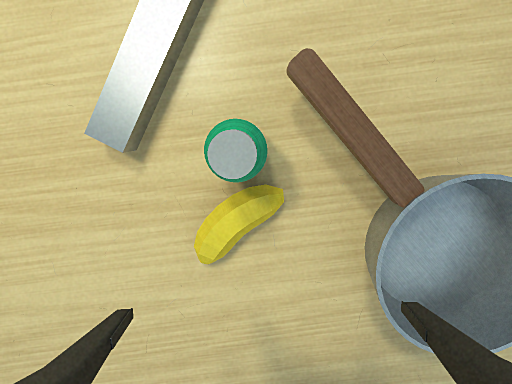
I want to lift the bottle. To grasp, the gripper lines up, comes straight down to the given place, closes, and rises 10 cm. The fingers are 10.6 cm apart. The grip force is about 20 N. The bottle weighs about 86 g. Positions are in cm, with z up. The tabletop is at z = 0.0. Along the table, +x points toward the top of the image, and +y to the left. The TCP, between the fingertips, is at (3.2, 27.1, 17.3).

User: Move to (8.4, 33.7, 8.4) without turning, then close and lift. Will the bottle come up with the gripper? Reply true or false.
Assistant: false

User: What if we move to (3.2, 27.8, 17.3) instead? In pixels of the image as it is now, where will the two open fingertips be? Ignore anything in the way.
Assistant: (116, 312) and (384, 306)

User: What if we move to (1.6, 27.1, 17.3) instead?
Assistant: (135, 348) and (397, 342)
